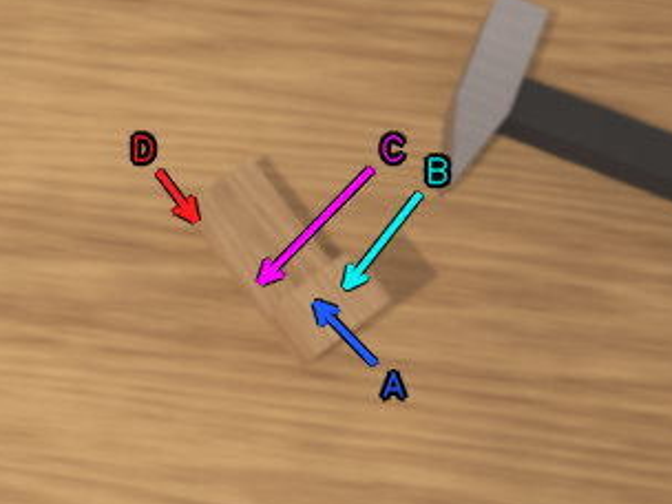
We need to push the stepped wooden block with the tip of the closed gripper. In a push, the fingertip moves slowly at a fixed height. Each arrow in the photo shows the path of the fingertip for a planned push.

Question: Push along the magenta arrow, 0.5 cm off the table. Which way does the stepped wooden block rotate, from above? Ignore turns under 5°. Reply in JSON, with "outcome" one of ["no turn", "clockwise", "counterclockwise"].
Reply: {"outcome": "counterclockwise"}
